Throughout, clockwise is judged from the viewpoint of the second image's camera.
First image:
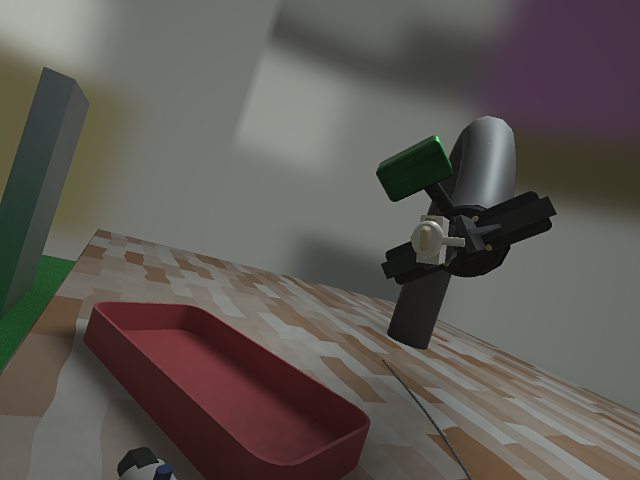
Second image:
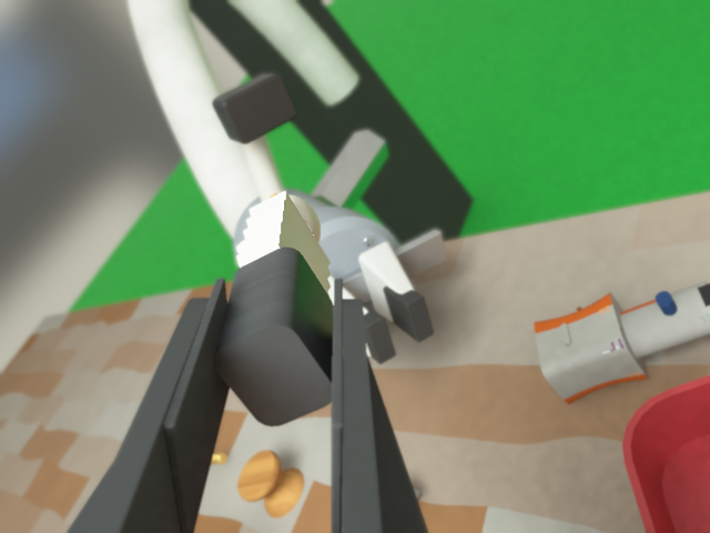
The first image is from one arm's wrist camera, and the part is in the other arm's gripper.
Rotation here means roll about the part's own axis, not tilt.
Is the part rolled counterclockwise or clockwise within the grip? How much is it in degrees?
28.6 degrees counterclockwise
